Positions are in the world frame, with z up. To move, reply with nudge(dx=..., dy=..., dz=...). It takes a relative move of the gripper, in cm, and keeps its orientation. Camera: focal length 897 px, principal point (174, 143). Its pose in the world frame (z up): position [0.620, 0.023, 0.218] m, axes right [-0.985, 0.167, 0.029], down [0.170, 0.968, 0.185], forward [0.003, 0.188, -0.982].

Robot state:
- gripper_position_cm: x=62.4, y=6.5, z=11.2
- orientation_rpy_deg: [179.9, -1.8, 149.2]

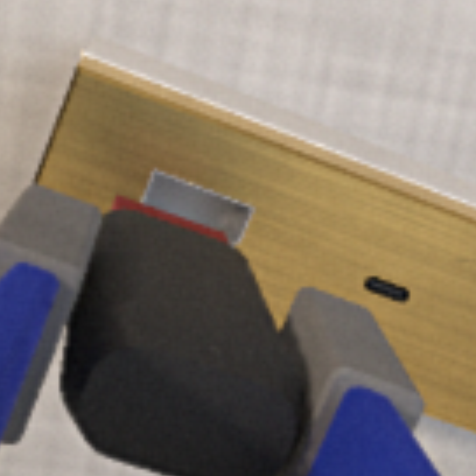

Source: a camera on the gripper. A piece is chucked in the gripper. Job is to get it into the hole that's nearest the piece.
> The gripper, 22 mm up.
nudge(dx=0.0, dy=0.0, dz=2.2)
